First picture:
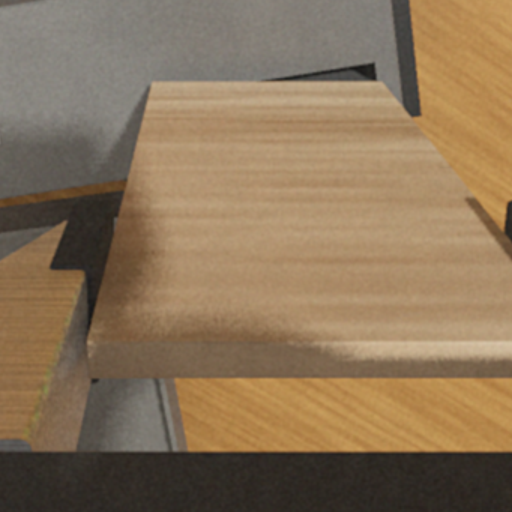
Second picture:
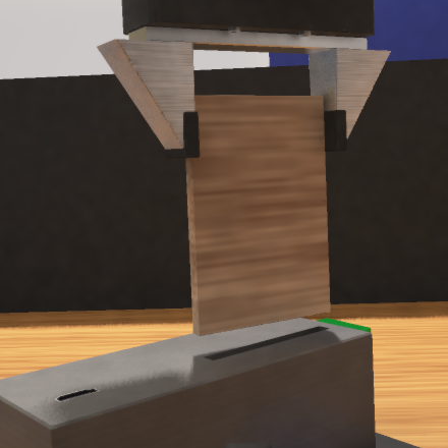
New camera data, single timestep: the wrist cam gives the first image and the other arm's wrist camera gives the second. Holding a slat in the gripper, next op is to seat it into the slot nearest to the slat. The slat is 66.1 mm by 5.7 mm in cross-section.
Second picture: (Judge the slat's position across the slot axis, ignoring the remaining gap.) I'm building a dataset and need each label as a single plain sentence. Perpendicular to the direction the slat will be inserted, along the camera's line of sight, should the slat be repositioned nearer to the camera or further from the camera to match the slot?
It should be repositioned nearer to the camera.
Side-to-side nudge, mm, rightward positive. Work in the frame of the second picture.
2.0 mm
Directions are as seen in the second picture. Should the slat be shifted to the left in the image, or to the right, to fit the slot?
It should be shifted to the right.
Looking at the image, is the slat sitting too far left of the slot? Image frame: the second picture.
Yes
